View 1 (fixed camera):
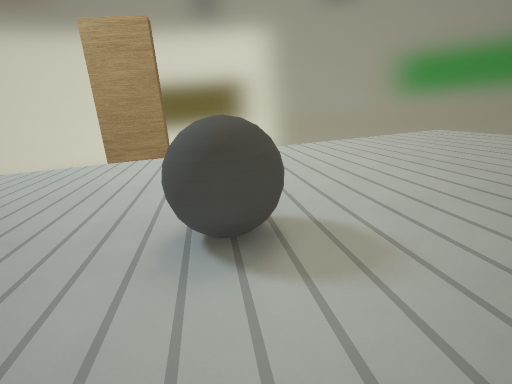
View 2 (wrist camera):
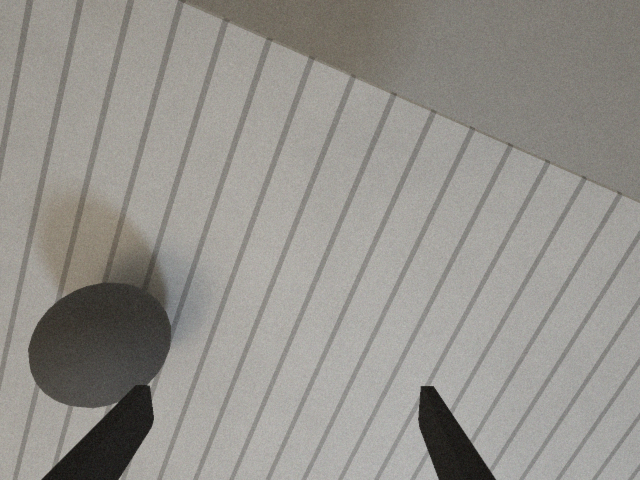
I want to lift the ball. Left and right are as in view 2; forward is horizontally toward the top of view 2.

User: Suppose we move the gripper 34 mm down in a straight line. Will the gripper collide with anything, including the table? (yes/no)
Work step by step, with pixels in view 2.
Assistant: Path of the gripper's tip: (285, 402) to (294, 341)
Height above the table: 139 mm to 105 mm
Nothing is in the way.
Answer: no
